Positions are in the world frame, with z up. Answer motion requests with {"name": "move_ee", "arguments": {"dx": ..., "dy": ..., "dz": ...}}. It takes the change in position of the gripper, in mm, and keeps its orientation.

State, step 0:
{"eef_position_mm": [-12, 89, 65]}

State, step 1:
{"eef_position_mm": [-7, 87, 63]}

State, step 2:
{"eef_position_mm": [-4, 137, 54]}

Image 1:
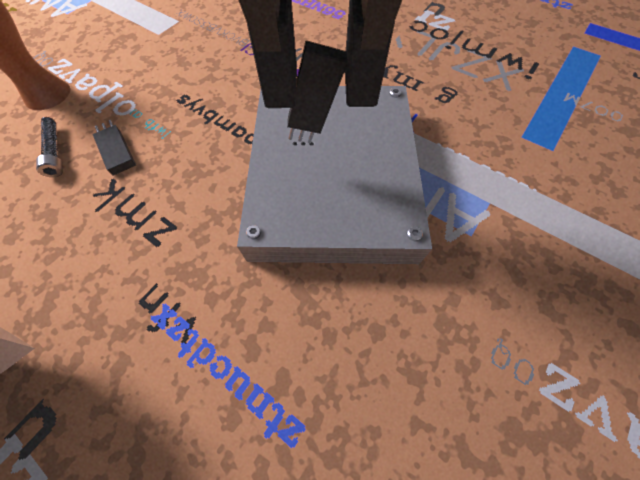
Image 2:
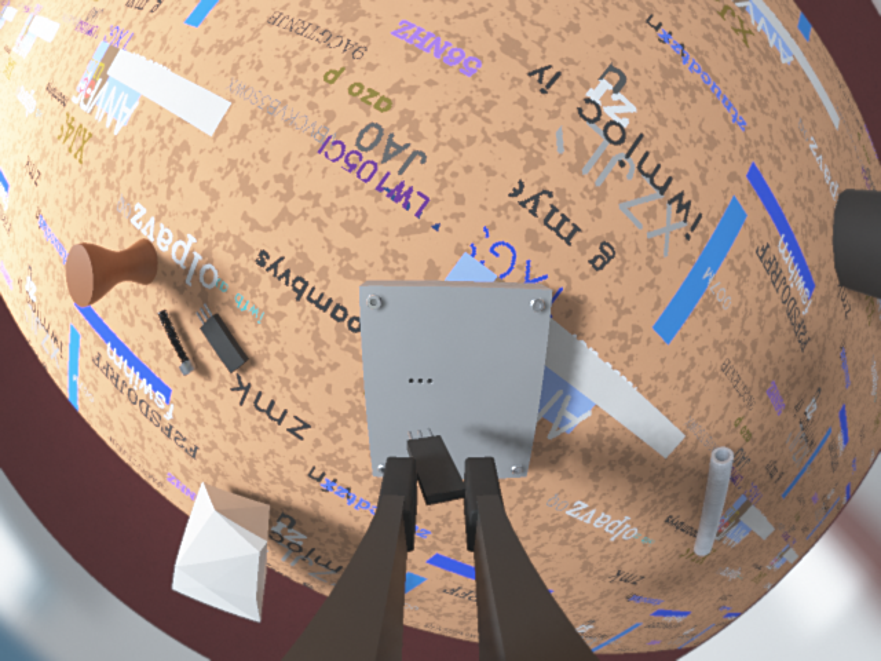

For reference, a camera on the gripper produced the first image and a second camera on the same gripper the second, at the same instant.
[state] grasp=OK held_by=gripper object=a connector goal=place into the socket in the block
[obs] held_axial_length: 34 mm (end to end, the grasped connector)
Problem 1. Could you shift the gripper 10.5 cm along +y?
{"name": "move_ee", "arguments": {"dx": 0, "dy": 105, "dz": 0}}
